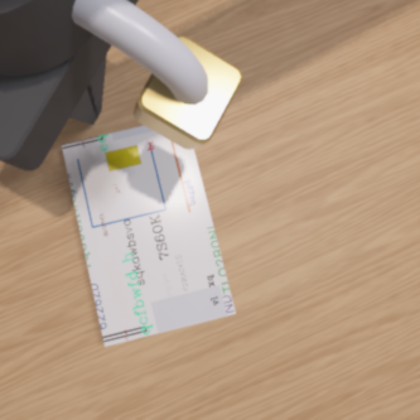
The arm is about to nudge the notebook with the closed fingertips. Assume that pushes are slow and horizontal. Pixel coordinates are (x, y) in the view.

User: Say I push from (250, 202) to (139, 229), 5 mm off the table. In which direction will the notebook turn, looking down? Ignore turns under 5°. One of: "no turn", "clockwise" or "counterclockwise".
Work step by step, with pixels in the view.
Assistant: In the view, it goes mostly left.
The center of mass is at (146, 226).
The push's line passes through the center of mass.
Pushing left, through the center of mass, slides it with almost no turn.
Answer: no turn
